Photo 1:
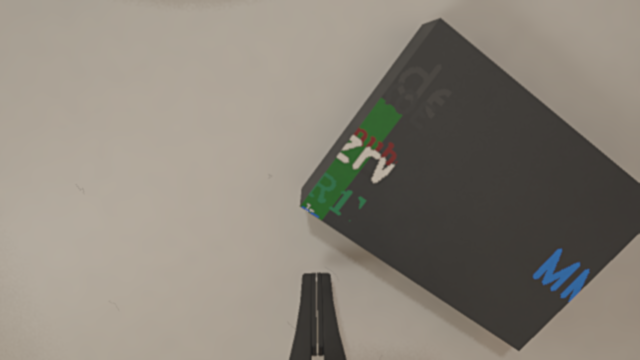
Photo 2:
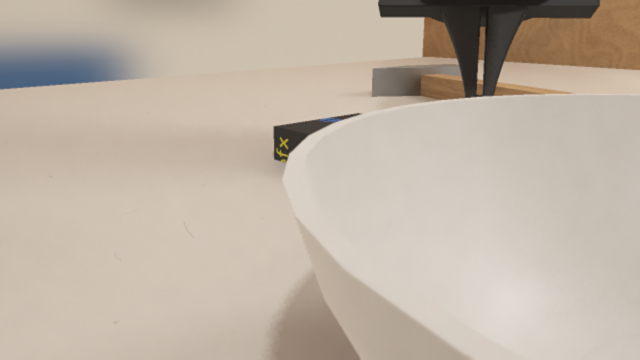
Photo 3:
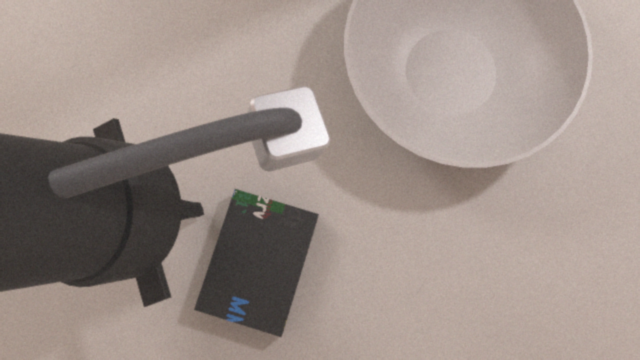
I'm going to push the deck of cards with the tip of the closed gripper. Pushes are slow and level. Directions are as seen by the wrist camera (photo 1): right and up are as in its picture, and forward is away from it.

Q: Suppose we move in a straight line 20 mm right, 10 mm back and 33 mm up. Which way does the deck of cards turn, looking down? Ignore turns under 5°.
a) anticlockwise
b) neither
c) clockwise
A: c
